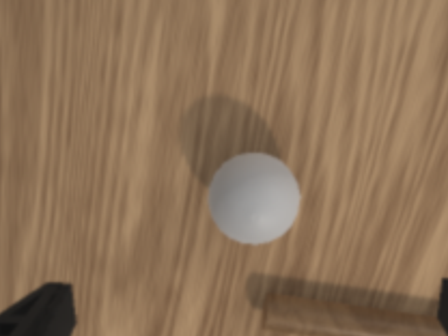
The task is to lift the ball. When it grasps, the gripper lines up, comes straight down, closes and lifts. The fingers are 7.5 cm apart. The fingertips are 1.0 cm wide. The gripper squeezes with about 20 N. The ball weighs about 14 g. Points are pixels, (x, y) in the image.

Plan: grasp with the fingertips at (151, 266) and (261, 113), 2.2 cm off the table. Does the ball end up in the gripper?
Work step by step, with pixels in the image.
Way in: clear.
The fingers overlap it by 0.7 cm from their tips.
They only catch its edge, so the first finger pushes it aside.
Answer: No
